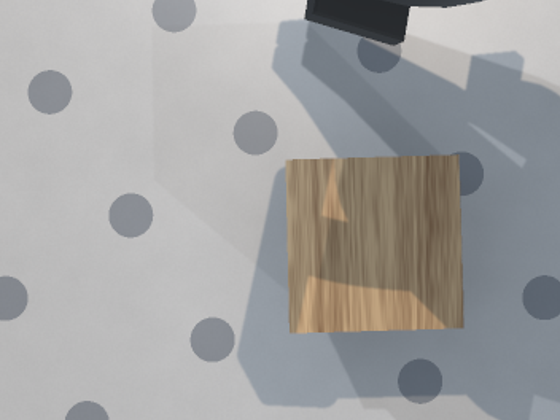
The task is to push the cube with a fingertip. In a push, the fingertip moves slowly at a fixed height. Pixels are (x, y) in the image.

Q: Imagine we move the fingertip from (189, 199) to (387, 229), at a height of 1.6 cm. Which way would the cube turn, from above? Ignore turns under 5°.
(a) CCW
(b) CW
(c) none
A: b
